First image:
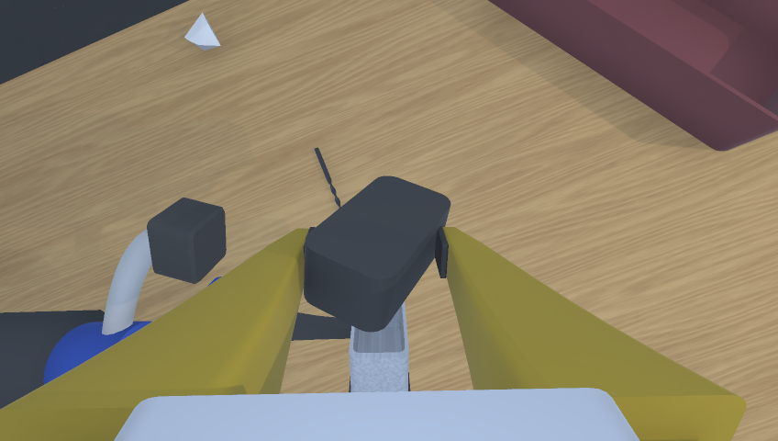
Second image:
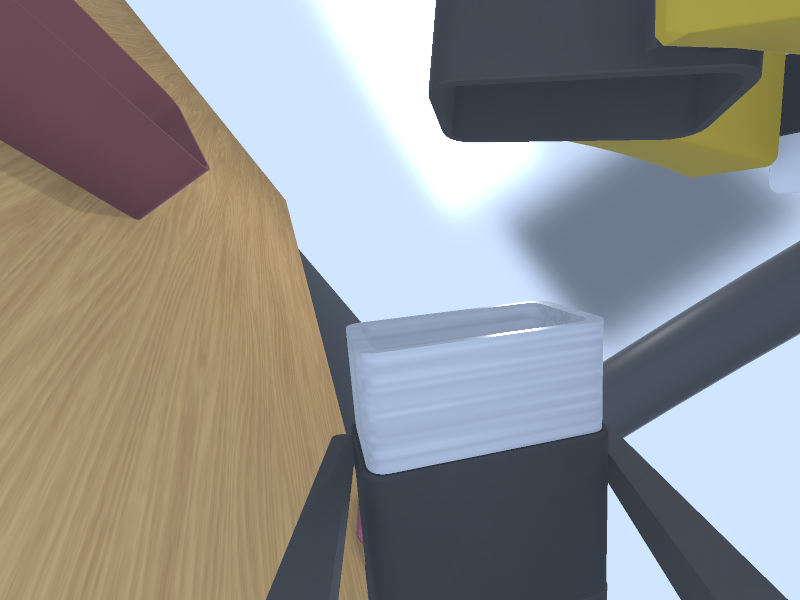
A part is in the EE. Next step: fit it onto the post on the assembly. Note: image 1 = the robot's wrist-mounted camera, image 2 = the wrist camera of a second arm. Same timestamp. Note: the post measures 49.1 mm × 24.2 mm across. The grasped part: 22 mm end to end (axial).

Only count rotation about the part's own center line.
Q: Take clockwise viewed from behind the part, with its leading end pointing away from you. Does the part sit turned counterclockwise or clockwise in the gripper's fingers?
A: clockwise
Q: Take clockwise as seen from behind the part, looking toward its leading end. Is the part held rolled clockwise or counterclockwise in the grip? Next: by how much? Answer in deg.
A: 29 degrees clockwise
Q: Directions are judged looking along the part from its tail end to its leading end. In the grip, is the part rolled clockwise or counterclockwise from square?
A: clockwise
